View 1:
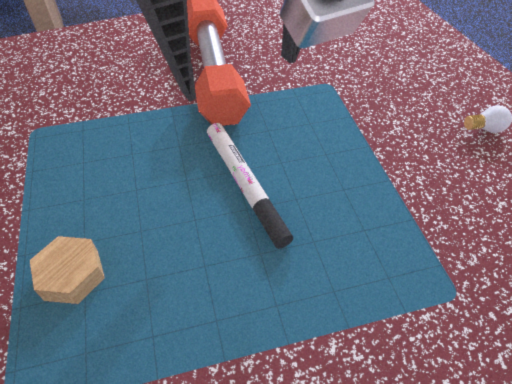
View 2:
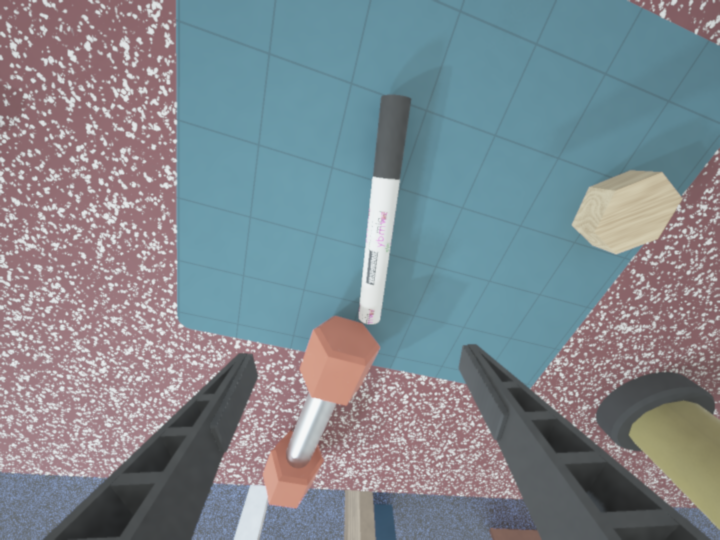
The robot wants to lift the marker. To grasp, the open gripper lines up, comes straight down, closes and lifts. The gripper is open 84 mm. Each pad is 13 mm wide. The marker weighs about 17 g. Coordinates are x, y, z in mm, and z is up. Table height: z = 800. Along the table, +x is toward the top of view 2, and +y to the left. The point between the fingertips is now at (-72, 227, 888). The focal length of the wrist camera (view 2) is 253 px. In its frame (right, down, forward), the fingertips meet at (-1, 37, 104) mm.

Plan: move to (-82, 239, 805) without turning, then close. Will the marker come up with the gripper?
Yes

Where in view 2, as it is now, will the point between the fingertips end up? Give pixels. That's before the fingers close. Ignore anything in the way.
(339, 287)

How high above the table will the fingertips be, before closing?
5 mm

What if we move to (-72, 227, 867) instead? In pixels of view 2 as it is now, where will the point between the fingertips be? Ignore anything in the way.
(357, 328)

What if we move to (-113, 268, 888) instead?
(273, 427)

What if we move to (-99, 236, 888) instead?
(339, 404)

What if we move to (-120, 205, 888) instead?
(404, 433)
